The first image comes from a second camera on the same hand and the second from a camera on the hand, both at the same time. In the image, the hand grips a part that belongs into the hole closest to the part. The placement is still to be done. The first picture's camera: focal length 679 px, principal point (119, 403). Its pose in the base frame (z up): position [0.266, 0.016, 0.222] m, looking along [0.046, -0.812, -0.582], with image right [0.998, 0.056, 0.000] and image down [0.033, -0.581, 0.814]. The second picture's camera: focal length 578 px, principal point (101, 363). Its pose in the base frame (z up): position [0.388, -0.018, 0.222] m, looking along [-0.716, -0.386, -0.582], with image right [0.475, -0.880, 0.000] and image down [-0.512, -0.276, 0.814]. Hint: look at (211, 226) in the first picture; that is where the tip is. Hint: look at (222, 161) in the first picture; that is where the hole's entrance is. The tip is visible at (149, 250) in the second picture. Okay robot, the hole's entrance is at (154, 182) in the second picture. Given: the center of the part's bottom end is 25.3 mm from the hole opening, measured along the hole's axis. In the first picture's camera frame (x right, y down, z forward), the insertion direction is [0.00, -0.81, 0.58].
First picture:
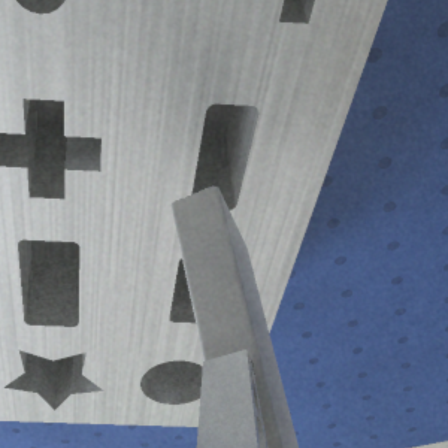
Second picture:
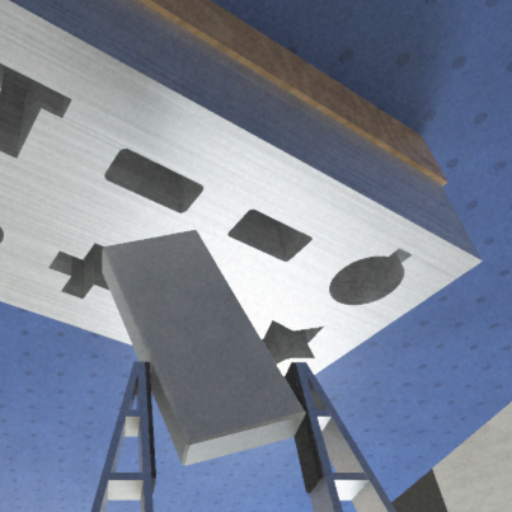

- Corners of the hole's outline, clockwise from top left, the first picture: (207, 103), (260, 106), (235, 210), (189, 208)
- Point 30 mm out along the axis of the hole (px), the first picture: (234, 242)
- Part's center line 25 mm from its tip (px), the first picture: (234, 322)
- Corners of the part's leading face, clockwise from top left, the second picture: (104, 246), (195, 229), (190, 254), (103, 271)
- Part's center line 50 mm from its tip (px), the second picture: (217, 388)
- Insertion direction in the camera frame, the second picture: [0.00, -0.81, 0.58]
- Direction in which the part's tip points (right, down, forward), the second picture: [-0.28, -0.76, 0.58]
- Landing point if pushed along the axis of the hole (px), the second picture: (145, 193)
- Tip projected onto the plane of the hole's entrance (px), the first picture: (203, 158)
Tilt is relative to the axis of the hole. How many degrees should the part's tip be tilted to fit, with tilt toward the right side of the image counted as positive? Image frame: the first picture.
5°
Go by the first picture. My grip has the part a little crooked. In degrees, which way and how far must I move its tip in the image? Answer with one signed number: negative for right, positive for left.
-5°
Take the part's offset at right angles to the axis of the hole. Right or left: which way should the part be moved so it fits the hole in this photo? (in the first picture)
right
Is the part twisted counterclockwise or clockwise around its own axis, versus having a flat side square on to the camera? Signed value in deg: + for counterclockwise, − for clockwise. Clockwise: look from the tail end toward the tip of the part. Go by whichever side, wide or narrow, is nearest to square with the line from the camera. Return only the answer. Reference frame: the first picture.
9
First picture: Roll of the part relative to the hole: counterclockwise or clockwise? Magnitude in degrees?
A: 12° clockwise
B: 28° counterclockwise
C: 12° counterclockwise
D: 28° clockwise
B
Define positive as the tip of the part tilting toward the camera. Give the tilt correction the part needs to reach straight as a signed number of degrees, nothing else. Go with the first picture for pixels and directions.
-15
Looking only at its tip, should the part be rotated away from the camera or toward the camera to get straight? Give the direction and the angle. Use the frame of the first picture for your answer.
Away from the camera, 15°
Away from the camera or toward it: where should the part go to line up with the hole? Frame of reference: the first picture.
Away from it
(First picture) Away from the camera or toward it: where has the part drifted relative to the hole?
Toward it
